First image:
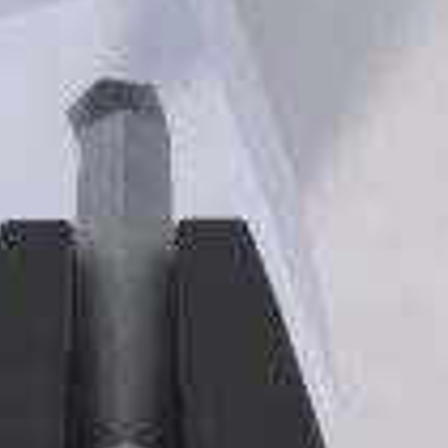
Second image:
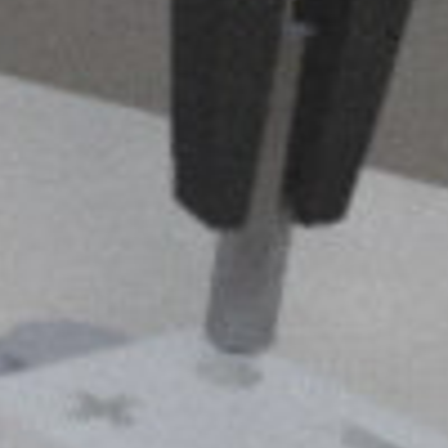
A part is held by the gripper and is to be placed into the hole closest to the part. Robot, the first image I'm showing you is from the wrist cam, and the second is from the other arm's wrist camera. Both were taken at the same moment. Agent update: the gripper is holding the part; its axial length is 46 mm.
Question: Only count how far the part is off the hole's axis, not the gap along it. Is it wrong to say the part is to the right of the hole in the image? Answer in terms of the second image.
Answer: No

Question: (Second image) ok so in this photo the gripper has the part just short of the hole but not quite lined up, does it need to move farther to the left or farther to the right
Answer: farther to the left

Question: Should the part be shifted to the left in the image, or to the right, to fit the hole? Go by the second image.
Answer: It should be shifted to the left.

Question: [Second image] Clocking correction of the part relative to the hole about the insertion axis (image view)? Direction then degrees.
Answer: CCW 19 deg
